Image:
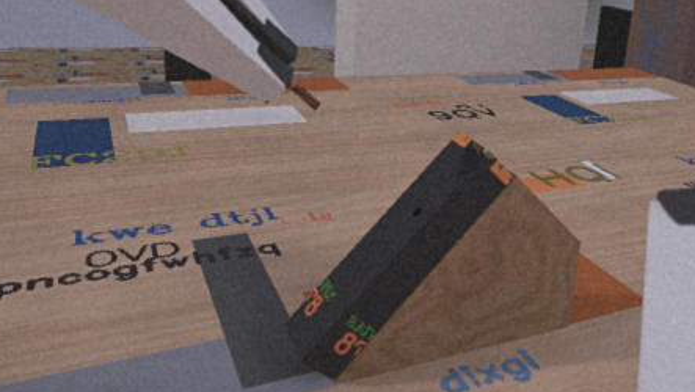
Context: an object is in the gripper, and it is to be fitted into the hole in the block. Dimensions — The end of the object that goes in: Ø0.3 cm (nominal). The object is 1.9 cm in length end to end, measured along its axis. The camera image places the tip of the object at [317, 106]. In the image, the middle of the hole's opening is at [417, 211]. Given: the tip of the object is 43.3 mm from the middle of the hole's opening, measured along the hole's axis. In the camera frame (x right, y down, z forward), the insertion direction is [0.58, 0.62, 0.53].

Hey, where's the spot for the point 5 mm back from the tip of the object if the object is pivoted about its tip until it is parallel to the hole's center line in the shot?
[304, 95]
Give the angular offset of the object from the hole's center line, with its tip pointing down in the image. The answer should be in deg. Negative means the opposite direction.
0
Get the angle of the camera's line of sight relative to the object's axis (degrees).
68°
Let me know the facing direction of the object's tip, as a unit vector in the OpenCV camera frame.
[0.59, 0.61, 0.53]
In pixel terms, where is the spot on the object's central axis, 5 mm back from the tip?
[304, 95]
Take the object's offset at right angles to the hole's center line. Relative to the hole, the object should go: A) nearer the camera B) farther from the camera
A
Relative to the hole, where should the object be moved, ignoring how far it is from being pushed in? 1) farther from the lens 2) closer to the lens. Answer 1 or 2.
2
